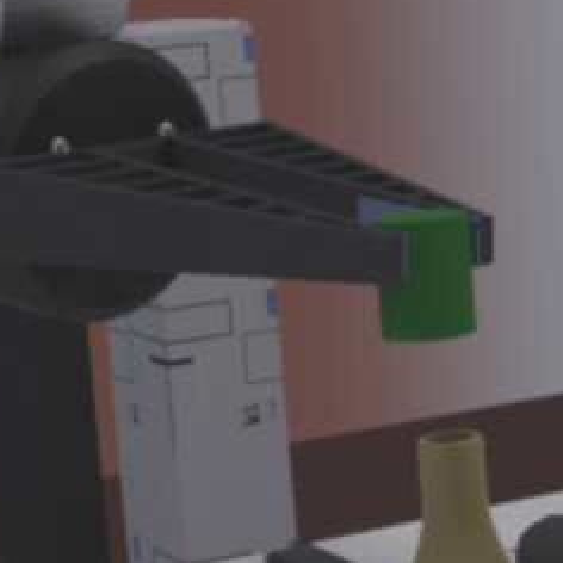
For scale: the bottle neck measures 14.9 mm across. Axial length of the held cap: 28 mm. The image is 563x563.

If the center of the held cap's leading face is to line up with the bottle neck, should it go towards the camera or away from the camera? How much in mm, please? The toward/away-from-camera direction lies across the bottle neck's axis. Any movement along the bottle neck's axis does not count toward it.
Hard to tell from this view: somewhere between 13 mm towards and 1 mm towards. A closer look or another angle would help.

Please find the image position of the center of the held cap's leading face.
[429, 333]

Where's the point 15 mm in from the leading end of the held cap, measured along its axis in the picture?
[423, 269]

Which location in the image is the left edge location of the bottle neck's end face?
[417, 440]

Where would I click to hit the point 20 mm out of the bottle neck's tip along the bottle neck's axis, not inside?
[442, 352]

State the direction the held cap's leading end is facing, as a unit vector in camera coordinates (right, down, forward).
[0.08, 0.99, 0.10]

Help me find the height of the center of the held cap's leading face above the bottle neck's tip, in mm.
24

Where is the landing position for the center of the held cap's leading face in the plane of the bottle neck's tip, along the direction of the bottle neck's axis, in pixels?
[437, 436]
